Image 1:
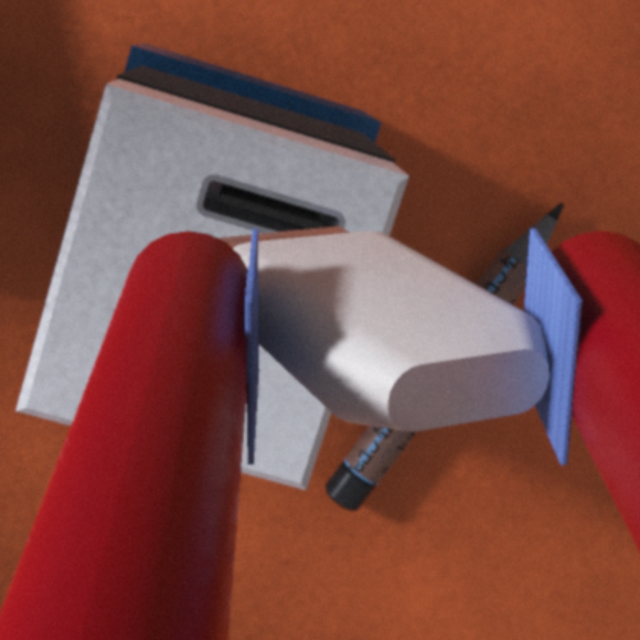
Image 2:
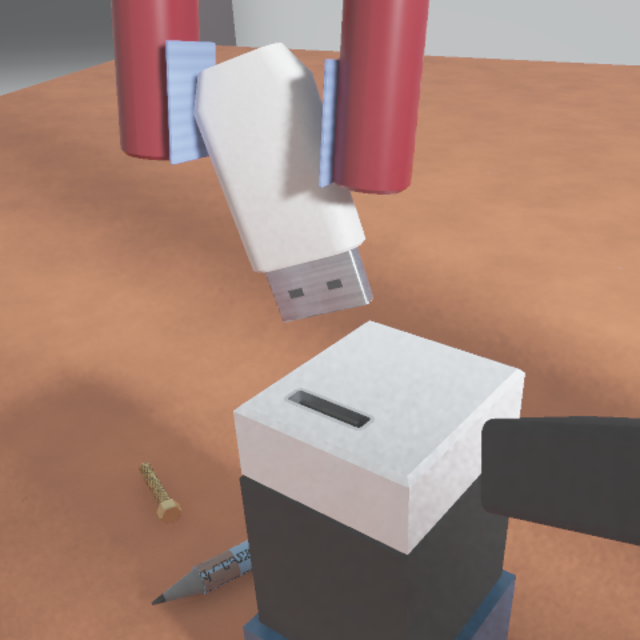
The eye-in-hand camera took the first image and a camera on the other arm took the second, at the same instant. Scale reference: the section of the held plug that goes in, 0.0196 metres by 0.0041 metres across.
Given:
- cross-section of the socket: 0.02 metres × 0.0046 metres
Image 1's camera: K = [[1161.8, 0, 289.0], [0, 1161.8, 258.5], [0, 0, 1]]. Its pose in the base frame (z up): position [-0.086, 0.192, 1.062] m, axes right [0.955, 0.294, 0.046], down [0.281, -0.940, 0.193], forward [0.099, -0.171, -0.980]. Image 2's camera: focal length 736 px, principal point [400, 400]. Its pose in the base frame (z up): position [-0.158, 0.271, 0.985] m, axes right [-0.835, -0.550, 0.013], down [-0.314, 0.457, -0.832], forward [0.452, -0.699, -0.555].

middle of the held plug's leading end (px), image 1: [271, 247]
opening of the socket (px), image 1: [271, 213]
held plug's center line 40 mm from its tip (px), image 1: [427, 358]
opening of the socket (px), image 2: [328, 408]
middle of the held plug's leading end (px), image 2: [327, 310]
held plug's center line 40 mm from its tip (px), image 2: [255, 105]
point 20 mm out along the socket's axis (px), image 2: [324, 327]
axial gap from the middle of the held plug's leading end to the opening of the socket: 23.5 mm
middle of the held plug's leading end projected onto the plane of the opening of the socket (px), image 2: [332, 407]
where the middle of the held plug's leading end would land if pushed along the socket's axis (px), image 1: [267, 218]
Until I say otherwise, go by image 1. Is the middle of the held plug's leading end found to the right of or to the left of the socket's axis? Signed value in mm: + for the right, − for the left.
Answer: -0.6
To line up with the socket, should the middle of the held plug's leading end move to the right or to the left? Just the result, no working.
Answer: right
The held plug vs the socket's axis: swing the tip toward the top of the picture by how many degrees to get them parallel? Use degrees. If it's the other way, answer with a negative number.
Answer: -6
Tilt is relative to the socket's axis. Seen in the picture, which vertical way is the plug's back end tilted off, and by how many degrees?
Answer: Down, 6°
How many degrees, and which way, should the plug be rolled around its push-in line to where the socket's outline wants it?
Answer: 17° clockwise.
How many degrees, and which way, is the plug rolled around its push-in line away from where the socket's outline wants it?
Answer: 17° counterclockwise.
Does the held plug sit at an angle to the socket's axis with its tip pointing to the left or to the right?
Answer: left
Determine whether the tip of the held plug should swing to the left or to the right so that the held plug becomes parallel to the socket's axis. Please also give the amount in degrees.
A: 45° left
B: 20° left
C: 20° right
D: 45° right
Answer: C
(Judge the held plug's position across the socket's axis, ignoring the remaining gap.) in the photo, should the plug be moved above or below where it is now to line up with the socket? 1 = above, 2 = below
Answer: 1
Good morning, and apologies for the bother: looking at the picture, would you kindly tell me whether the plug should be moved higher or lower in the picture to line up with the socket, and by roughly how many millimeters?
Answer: Higher, by 0.7 mm
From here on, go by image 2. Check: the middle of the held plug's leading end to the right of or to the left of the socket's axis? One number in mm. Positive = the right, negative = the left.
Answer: 0.8
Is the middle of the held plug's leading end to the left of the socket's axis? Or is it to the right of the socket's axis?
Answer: right
